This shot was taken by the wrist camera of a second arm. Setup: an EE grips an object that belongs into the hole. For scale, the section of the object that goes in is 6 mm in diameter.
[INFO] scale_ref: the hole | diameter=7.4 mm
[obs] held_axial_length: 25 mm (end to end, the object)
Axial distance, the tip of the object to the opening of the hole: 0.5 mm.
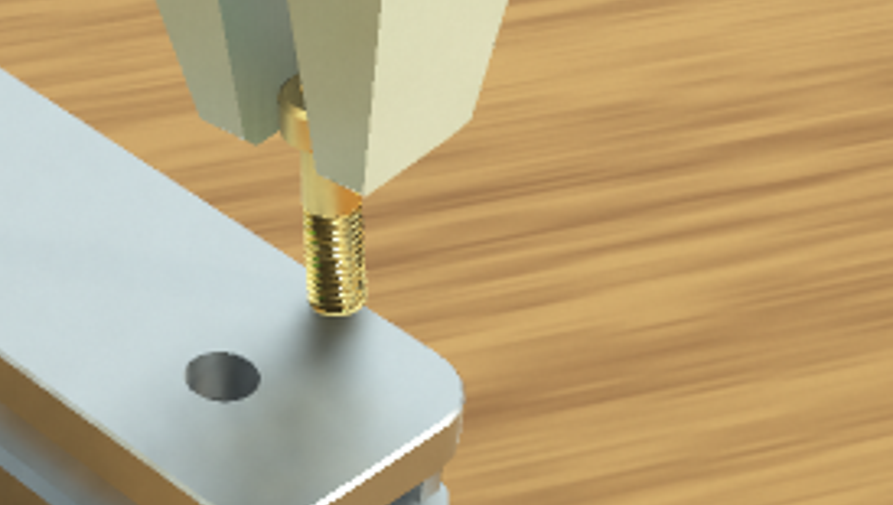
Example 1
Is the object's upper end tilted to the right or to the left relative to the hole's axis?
left
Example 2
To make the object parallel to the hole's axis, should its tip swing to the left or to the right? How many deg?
left, 7.6 degrees
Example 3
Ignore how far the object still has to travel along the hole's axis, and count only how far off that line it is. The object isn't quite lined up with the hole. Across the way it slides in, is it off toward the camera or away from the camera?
away
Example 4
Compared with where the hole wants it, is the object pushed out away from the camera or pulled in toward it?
Pushed out
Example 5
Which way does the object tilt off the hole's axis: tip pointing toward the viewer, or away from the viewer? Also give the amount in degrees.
toward, 0.8 degrees
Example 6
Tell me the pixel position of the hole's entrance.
[222, 376]
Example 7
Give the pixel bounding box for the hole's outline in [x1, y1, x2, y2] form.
[184, 352, 260, 401]
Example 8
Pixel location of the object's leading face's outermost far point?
[338, 282]
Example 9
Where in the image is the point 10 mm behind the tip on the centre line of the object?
[333, 219]
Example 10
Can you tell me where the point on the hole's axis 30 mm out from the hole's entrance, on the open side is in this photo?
[243, 123]
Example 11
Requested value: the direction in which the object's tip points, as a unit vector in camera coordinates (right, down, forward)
[0.08, 0.77, 0.63]
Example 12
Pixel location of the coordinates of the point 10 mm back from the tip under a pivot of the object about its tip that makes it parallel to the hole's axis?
[346, 220]
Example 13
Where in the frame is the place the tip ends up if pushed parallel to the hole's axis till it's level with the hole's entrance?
[336, 304]
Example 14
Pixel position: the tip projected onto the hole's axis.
[222, 372]
